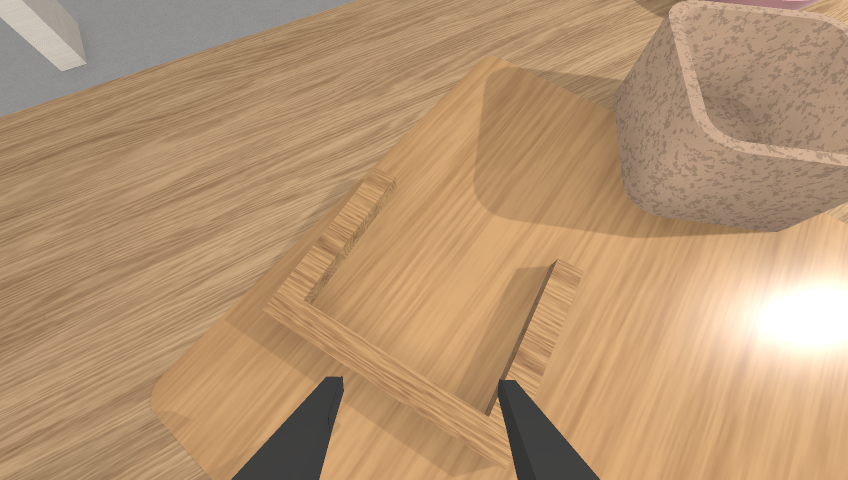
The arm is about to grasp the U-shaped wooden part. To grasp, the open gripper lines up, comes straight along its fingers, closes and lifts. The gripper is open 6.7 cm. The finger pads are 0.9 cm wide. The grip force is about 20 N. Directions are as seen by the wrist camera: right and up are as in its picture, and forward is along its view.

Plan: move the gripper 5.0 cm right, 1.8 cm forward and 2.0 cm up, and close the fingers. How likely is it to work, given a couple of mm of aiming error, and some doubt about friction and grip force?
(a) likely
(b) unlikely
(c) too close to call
b

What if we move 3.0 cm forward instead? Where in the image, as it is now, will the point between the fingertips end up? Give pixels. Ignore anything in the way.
(421, 359)

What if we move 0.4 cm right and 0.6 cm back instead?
(430, 391)

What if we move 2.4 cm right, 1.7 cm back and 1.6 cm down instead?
(484, 446)

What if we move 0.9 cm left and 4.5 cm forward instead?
(406, 349)

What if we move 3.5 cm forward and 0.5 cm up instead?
(421, 347)

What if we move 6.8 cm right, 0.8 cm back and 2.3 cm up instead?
(586, 337)

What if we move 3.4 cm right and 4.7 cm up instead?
(499, 275)
